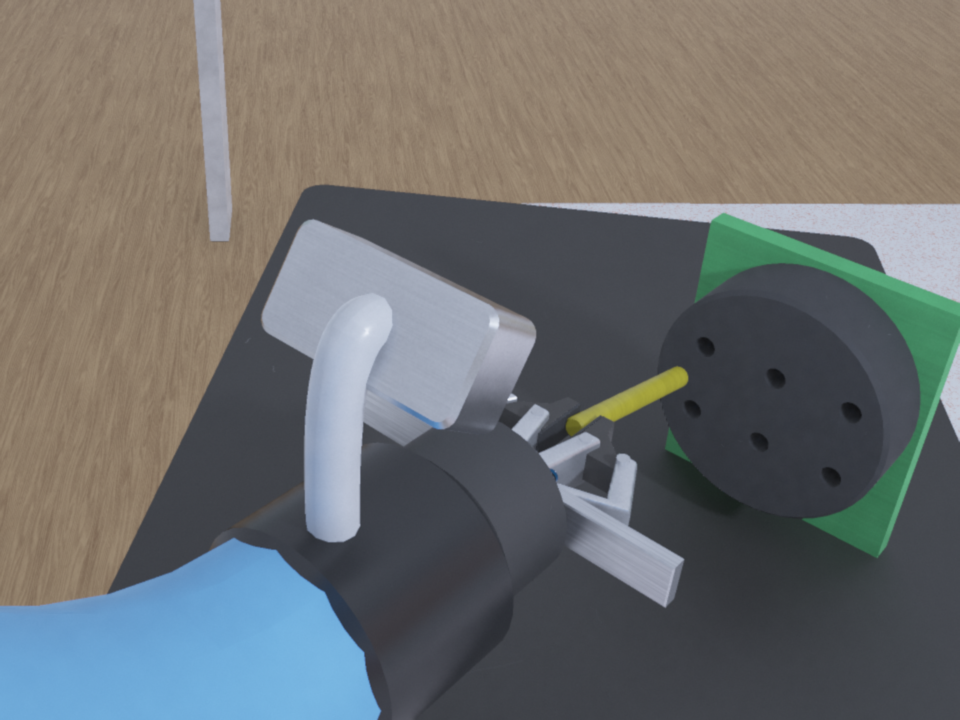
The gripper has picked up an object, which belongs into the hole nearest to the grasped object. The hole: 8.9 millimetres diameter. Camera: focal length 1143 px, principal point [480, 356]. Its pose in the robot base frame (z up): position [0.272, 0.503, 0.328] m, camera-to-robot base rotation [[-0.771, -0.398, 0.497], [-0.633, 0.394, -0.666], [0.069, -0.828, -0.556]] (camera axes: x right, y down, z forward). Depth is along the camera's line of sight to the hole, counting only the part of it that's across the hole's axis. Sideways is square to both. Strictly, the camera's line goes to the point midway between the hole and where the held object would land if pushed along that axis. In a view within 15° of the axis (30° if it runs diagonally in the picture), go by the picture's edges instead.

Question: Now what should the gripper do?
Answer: Tilt the object's rear end 6° down in the image and 8° away from the camera, pivoting on its tip. Move the object 3.0 mm up in the image and 5.5 mm towards the camera. Then push it straight in.
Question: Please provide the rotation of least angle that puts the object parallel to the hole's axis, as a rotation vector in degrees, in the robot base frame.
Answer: [-10, 0, 1]
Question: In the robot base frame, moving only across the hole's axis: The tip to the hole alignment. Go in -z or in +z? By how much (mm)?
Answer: 6.2 mm +z
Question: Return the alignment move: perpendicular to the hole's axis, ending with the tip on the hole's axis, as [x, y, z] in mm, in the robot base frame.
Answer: [-0.5, 0.0, 6.2]
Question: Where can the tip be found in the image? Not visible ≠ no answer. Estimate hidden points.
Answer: [679, 376]
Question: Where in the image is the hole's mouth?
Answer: [705, 347]
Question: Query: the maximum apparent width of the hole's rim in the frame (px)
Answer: 22
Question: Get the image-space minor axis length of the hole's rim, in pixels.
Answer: 17
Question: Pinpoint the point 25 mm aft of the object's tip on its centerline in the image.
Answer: [646, 392]
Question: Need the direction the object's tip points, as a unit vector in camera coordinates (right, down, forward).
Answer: [0.63, -0.23, 0.75]
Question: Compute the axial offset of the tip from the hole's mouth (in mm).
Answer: 17.0
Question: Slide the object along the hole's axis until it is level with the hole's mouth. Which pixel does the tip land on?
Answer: [701, 359]
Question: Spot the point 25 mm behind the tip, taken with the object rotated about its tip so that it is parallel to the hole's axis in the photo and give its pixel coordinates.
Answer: [645, 403]
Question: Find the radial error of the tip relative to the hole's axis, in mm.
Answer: 6.2
